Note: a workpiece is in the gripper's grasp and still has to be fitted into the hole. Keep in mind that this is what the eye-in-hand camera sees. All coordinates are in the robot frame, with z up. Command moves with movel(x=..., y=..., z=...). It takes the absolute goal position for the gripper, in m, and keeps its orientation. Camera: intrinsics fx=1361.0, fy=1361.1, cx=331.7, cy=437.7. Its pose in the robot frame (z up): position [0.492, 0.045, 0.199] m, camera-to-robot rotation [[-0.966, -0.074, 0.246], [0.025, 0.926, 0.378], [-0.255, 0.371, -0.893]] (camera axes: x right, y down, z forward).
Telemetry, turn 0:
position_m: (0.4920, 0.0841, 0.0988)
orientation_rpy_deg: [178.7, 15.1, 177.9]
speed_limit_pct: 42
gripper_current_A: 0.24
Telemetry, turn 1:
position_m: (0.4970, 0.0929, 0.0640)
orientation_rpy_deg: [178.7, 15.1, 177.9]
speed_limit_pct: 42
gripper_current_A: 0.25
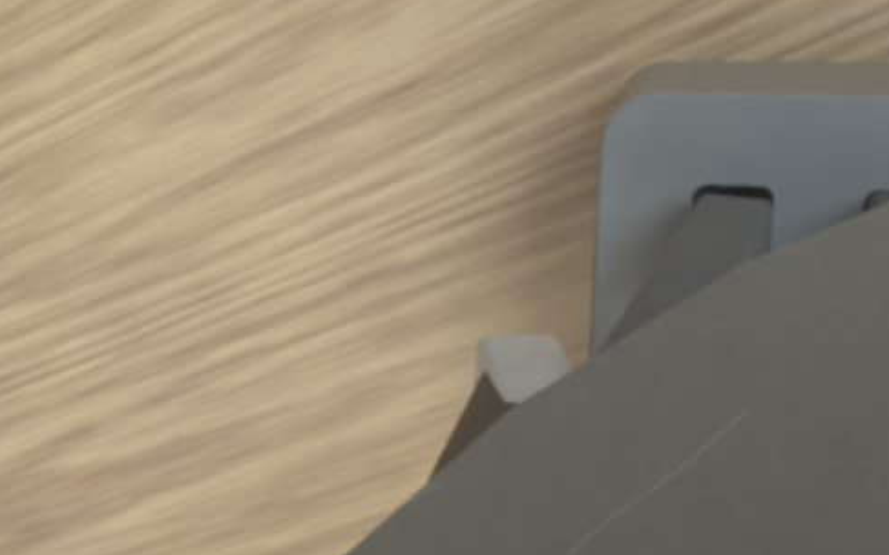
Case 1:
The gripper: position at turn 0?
(0.4920, 0.0841, 0.0988)
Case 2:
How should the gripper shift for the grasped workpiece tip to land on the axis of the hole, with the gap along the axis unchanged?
movel(x=0.4970, y=0.0928, z=0.0640)
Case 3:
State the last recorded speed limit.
42%
